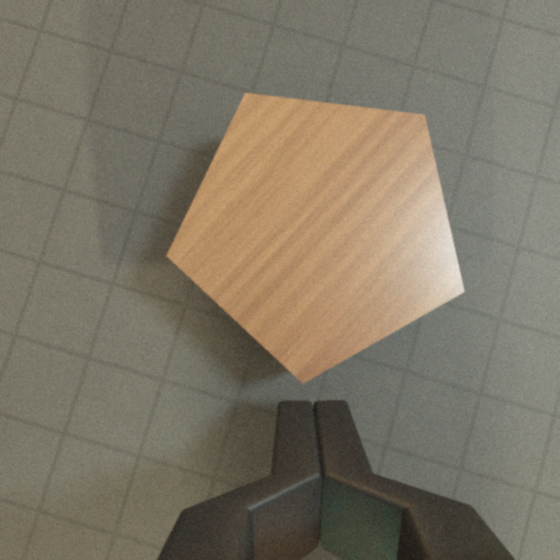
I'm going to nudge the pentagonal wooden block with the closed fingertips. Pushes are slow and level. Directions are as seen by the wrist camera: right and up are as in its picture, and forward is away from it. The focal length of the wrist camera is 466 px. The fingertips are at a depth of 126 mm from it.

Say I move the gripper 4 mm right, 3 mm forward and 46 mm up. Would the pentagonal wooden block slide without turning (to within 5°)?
Yes
